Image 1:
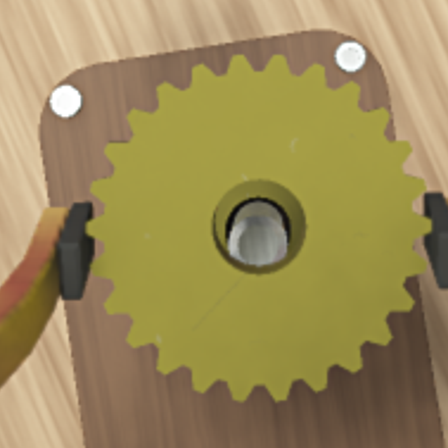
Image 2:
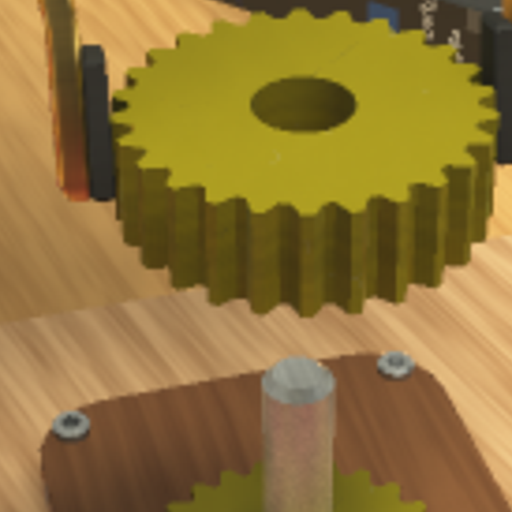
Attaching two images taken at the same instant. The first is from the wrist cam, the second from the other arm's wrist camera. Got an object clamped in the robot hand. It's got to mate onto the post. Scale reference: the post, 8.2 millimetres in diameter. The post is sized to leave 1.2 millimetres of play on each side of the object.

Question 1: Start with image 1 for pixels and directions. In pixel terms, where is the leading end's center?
(259, 220)
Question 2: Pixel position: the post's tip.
(258, 245)
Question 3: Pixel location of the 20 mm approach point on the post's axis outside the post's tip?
(257, 257)
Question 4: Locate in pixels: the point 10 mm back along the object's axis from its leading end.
(259, 225)
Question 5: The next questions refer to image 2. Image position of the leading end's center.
(303, 202)
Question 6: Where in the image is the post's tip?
(298, 372)
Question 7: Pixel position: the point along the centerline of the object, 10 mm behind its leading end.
(303, 120)
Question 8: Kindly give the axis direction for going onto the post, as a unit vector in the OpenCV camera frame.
[0.02, 0.85, 0.53]
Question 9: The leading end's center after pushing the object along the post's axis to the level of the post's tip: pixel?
(302, 401)
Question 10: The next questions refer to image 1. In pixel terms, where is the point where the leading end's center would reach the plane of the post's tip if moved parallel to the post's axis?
(259, 209)
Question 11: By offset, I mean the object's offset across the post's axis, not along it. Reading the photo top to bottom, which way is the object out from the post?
Toward the top
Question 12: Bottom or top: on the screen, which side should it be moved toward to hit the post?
bottom
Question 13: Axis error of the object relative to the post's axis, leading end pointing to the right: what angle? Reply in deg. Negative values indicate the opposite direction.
0
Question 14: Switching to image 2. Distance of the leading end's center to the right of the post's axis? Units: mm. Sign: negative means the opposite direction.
0.5
